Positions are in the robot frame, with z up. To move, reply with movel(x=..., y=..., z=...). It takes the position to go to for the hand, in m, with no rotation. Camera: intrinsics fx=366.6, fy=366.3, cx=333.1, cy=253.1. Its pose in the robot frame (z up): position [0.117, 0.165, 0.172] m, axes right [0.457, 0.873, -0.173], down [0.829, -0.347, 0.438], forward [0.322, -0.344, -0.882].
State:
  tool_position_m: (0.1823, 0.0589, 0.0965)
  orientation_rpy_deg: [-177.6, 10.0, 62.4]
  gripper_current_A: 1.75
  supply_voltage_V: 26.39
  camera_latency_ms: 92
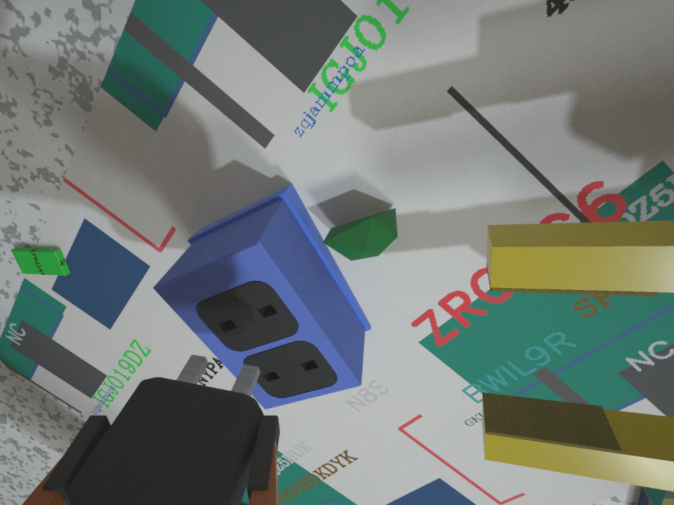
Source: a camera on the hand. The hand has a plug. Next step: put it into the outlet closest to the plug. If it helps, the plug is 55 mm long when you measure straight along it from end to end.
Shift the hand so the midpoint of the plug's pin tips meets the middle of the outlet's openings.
movel(x=0.1775, y=0.0622, z=0.0753)
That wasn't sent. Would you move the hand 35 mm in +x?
movel(x=0.2173, y=0.0589, z=0.0965)
